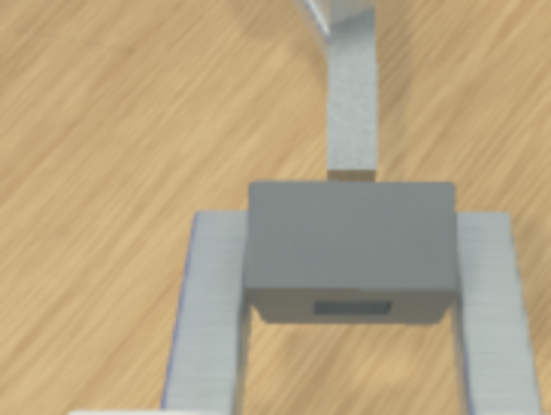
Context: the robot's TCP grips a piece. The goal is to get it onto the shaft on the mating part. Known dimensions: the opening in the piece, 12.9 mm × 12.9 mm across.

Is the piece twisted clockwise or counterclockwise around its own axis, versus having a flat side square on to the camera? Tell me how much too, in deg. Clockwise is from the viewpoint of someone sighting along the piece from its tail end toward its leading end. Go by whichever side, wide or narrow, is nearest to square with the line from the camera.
0.0°
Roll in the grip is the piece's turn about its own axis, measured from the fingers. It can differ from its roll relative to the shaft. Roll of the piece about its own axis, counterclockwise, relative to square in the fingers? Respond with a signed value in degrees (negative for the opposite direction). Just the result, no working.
0.0
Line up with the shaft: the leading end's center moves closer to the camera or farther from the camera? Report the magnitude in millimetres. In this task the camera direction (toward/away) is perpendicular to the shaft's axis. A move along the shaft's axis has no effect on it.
0.0 mm
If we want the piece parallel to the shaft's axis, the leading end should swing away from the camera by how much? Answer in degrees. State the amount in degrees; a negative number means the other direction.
0.0
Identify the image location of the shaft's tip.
(351, 177)
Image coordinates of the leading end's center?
(351, 211)
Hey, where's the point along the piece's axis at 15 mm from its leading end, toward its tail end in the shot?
(351, 297)
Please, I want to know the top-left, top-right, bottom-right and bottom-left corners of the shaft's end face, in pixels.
(326, 169), (376, 169), (375, 185), (327, 185)
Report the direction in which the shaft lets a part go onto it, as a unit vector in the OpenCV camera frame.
[0.01, -0.95, 0.32]
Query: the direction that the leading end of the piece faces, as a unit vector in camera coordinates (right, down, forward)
[0.01, -0.95, 0.32]
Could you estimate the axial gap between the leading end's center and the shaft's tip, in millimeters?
6.1 mm
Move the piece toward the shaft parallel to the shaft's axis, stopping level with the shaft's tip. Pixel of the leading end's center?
(351, 177)
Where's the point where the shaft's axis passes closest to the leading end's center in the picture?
(351, 211)
